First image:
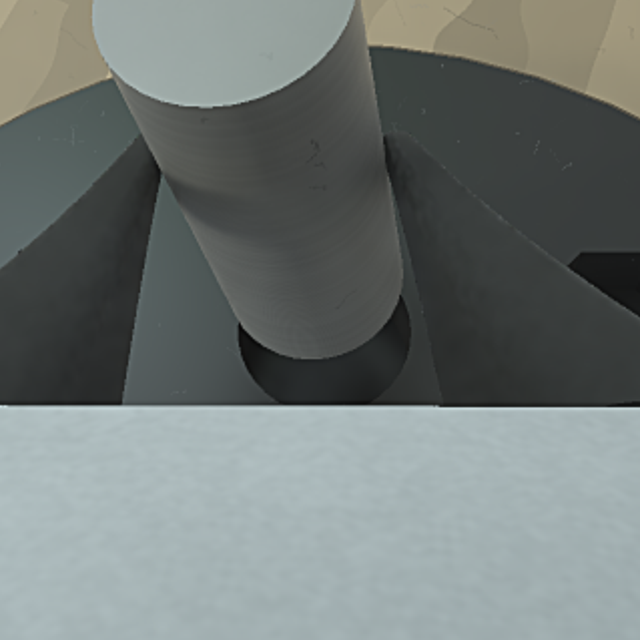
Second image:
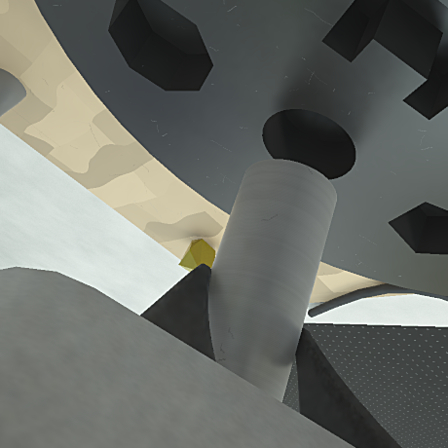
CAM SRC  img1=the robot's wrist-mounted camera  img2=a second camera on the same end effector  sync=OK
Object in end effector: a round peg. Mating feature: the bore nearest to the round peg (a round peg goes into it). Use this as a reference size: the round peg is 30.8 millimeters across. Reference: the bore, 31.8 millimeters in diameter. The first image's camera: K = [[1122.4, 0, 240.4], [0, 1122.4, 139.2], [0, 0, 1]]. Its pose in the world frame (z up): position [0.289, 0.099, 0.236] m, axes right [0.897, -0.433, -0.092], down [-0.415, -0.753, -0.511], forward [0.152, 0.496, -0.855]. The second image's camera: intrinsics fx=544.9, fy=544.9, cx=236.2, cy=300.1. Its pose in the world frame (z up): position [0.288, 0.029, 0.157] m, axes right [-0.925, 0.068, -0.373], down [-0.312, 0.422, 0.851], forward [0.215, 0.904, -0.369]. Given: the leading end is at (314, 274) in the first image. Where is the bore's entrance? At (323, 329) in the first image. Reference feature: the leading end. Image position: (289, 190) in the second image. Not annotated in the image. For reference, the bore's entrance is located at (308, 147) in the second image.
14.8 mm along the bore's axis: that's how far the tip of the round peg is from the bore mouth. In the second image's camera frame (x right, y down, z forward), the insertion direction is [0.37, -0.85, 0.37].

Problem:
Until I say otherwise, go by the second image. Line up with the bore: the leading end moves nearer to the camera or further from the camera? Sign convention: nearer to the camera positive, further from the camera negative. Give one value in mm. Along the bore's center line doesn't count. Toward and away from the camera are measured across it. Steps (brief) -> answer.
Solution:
The second image: leading end at (289, 190), bore at (308, 147)
The first image: leading end at (314, 274), bore at (323, 329)
Let g be the gap along the axis, d the offset away from the second image's camera, and s the offset to the right in the second image
s ≈ 0.1 mm
In the second image it looks 14.4 mm out along the axis: 0.78 g + 0.63 d = 14.4
In the first image it looks 9.6 mm out along the axis: 0.36 g + 0.92 d - 0.17 s = 9.6
Solving: g = 14.6 mm, d = 4.7 mm
Final answer: 4.7

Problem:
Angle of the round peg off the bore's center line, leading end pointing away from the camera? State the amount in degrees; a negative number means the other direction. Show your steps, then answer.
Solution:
If it were straight, the round peg would be seen about 56° from end-on
It's seen about 57° from end-on
Its rear end leans 57 - 56 = 1° further from the camera, so its leading end points nearer to the camera
Final answer: -1

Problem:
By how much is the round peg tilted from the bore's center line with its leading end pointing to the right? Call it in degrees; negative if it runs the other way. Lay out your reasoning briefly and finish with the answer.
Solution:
Leading end at (289, 190)
50 mm back along its center line: (245, 332)
If it were straight, that would be at (230, 325)
The difference has a component of 16.2 px to the right
At about 3.47 px/mm, that's 16.2 / 3.47 = 4.7 mm
Its rear end leans asin(4.7 / 50) = 5° that way, so its leading end points to the left
Final answer: -5
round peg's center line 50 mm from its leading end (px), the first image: (266, 127)
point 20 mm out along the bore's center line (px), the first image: (320, 286)
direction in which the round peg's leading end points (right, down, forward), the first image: [0.19, 0.50, 0.84]
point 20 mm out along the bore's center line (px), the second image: (287, 195)
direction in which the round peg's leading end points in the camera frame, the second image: [0.29, -0.89, 0.35]
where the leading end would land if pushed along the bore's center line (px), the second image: (304, 155)
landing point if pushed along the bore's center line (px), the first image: (316, 307)
